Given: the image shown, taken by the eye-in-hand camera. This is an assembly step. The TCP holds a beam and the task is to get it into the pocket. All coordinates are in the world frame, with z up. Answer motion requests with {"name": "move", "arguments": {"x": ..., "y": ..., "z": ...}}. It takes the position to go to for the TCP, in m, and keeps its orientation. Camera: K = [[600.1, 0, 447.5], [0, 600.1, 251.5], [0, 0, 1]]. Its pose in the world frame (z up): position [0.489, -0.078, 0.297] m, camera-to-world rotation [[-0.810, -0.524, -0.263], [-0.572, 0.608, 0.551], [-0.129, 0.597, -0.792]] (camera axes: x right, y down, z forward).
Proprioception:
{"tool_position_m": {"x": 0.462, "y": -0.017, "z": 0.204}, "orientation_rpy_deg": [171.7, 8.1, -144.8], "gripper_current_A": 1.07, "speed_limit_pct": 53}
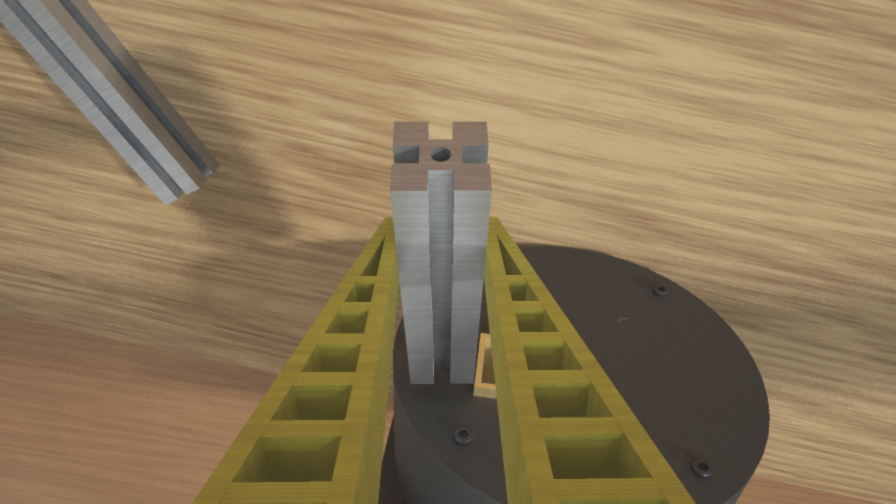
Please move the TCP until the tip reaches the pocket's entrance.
{"name": "move", "arguments": {"x": 0.445, "y": -0.024, "z": 0.201}}
